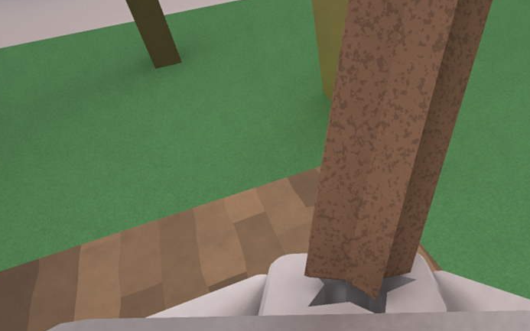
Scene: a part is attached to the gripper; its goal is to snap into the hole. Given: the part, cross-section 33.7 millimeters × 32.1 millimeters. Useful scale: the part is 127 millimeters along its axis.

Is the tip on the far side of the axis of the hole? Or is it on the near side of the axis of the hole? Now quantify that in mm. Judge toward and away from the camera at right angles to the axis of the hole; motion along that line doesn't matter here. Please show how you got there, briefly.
Tip at (353, 266), hole at (357, 282)
Gap along the axis ≈ 3.6 mm
Pushed straight in, it lands at (353, 277)
Its miss has a component of 5.6 px to the far side
Scale that way ≈ 1.79 px/mm
Offset = 5.6 / 1.79 = 3.1 mm
Answer: 3.1 mm to the far side

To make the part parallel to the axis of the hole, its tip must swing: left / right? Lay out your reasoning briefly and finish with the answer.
Tip at (353, 266)
50 mm back along its center line: (391, 95)
If it were straight, that would be at (350, 92)
The difference has a component of 41.6 px right
At about 4.04 px/mm, that's 41.6 / 4.04 = 10.3 mm
Its back end leans asin(10.3 / 50) = 12° that way, so its tip points left
Answer: Right
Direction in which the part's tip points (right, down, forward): [-0.18, 0.90, 0.41]
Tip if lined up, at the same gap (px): (357, 272)
